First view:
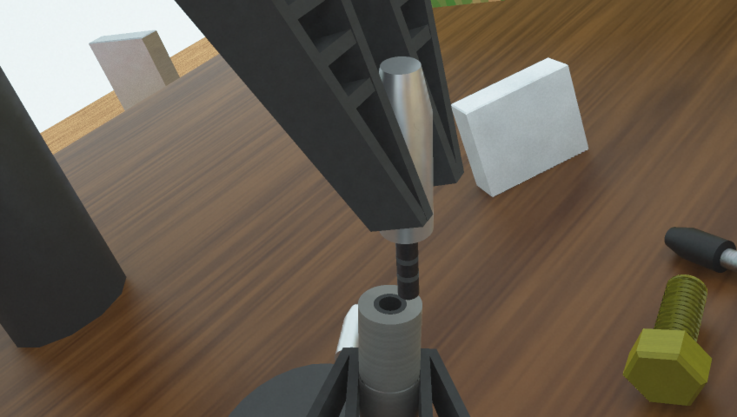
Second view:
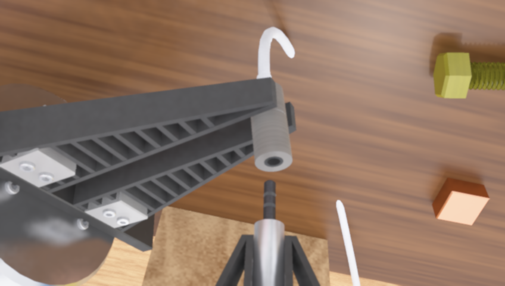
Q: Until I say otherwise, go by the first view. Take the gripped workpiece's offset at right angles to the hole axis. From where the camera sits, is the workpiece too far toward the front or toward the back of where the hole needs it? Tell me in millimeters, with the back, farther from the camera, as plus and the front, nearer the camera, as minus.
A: -3.1 mm

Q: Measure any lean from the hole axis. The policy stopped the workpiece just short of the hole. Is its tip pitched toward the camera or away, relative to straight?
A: Its tip is pitched away from the camera.

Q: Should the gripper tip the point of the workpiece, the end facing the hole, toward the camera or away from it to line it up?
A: Toward the camera

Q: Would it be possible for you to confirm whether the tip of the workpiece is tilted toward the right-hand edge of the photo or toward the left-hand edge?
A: It is tilted toward the right-hand edge.

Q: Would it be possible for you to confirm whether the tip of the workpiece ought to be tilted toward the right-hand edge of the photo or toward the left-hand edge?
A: It ought to be tilted toward the left-hand edge.

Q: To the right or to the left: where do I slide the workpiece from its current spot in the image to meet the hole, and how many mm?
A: To the left, 3.0 mm

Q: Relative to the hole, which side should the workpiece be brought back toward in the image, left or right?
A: Left
